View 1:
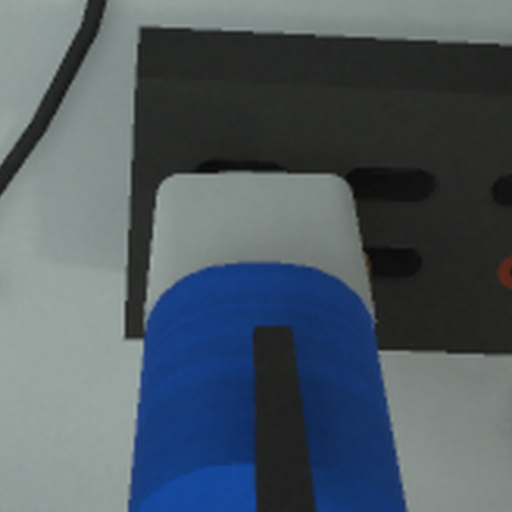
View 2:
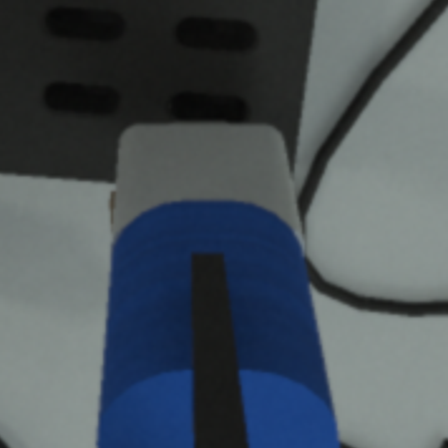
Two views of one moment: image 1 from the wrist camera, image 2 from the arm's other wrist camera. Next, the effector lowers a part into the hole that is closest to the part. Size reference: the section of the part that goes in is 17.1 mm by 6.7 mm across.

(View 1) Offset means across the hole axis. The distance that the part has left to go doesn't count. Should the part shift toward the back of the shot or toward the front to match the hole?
Toward the back
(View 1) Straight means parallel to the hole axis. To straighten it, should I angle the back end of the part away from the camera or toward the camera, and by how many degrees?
Away from the camera, 1.9 degrees
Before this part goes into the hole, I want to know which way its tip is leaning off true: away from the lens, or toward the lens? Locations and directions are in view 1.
Away from the lens
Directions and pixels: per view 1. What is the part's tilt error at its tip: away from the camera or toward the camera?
The tip is off by 1.9° away from the camera.
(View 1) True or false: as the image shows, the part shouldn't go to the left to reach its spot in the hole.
False
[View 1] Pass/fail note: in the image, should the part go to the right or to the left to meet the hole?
To the left
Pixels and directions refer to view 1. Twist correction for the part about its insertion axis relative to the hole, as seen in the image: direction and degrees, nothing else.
clockwise 4.2°
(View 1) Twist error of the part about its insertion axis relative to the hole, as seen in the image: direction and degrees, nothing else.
counterclockwise 4.2°
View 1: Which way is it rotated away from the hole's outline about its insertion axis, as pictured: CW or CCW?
CCW
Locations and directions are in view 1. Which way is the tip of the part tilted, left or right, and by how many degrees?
Right, 1.7 degrees
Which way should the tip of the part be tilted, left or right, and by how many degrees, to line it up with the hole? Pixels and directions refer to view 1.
Left, 1.7 degrees
